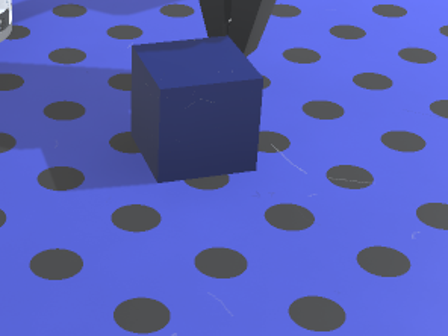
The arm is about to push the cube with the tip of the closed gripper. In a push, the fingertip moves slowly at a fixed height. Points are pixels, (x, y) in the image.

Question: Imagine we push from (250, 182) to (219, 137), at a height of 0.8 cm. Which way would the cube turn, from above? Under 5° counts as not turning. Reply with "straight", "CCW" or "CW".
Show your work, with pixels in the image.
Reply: In the image, it goes mostly up.
The center of mass is at (193, 107). Projected to the push's height, it's at (192, 133).
The push's line passes right of the center of mass.
Pushing up, right of the center of mass, turns it counterclockwise.
Answer: CCW
